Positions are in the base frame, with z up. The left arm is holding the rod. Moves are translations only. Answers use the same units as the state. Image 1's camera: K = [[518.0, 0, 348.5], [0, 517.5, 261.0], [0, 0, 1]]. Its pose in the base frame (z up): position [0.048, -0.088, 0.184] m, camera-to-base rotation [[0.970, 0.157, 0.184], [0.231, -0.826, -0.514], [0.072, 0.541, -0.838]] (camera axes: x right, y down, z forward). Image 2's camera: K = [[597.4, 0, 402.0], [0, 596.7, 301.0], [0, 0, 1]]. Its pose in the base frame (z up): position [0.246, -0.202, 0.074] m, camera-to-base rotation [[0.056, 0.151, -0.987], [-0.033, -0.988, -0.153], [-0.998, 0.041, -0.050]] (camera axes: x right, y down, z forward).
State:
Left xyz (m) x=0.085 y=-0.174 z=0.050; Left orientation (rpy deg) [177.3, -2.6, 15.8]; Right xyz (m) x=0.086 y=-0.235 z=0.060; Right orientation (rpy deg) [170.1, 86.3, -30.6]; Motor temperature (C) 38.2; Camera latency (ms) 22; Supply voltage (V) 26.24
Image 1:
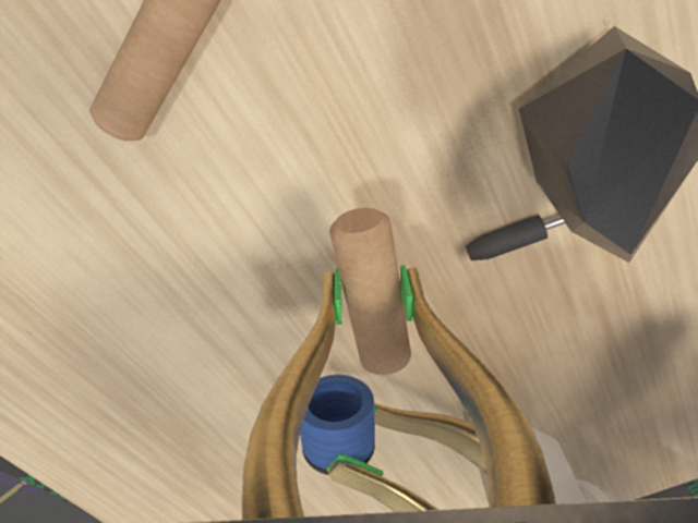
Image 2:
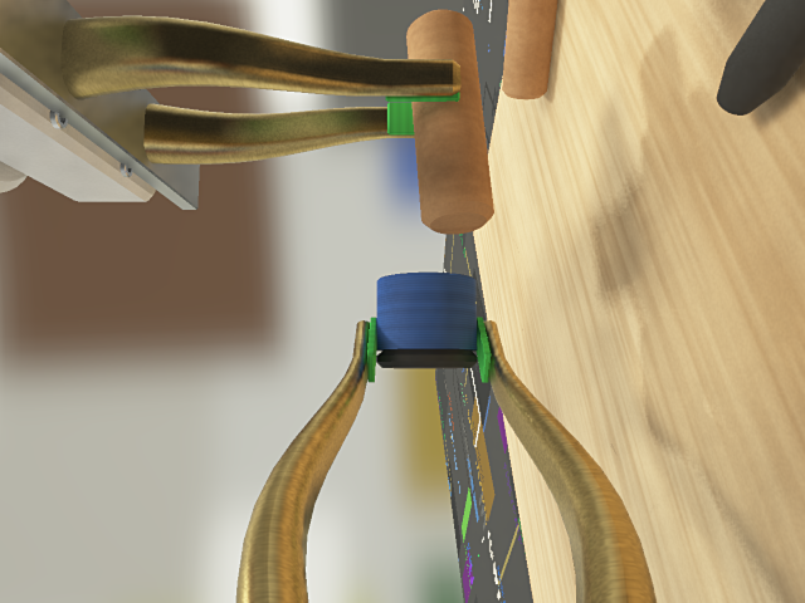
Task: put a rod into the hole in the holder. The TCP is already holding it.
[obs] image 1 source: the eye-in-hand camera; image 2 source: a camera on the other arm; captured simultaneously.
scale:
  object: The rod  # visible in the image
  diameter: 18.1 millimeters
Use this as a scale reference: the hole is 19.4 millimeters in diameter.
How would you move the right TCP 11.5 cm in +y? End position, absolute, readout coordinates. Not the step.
x=0.086 y=-0.120 z=0.060
